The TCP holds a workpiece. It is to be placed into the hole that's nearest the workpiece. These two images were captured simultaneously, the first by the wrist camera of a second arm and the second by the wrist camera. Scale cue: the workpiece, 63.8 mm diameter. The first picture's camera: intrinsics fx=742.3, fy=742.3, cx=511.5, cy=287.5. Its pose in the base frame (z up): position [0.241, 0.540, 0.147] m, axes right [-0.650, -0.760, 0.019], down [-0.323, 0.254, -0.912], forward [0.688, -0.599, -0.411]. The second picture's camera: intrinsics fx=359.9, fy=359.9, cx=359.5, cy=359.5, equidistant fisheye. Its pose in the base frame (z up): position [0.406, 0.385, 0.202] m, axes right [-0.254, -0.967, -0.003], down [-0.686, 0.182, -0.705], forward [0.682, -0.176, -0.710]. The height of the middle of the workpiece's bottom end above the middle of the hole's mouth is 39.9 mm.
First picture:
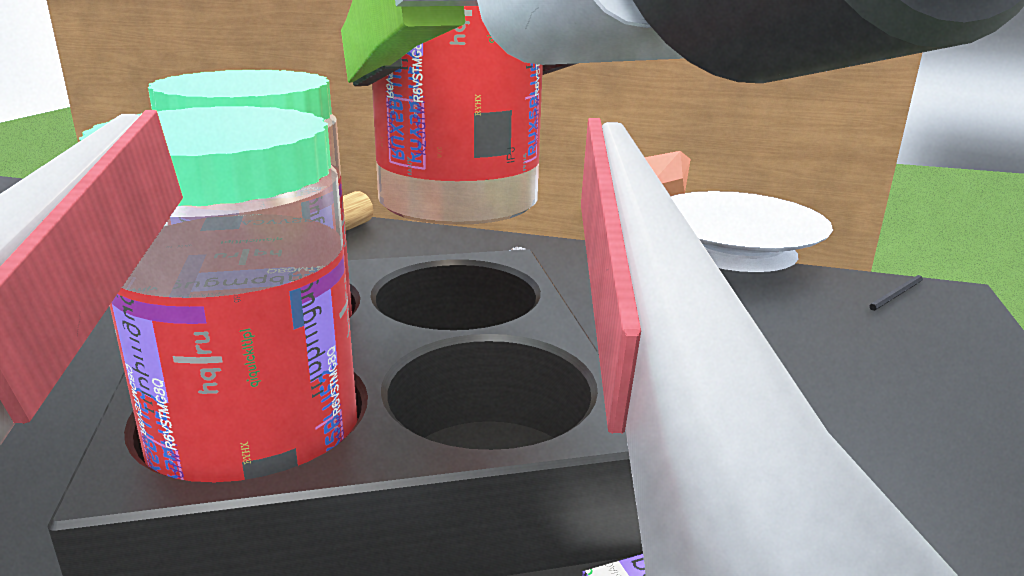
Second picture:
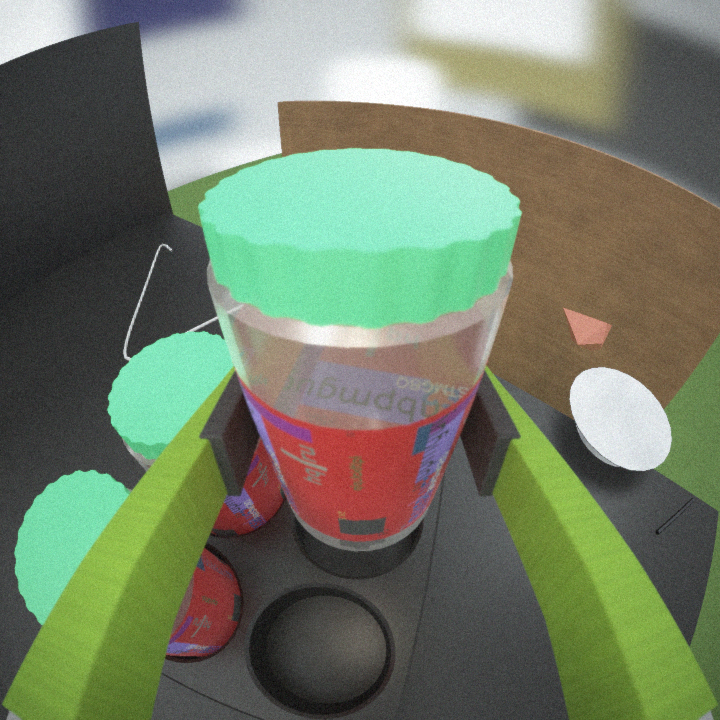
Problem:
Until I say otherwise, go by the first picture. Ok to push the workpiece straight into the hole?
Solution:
Yes. It's lined up and straight, so push it straight in.
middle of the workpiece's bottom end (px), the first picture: (458, 199)
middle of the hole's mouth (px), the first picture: (456, 291)
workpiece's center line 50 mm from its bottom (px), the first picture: (457, 72)
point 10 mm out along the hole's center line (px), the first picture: (456, 269)
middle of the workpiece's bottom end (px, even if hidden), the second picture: (360, 483)
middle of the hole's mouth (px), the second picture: (357, 514)
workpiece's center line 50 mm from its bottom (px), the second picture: (360, 417)
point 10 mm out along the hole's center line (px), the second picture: (356, 508)
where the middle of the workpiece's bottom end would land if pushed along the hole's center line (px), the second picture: (360, 513)
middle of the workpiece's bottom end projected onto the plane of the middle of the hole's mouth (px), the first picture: (459, 290)
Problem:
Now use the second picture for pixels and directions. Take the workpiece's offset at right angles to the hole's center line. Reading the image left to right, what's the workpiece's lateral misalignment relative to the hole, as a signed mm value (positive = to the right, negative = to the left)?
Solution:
+2 mm
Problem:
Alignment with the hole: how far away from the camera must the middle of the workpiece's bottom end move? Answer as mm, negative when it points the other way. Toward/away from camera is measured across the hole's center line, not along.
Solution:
-1
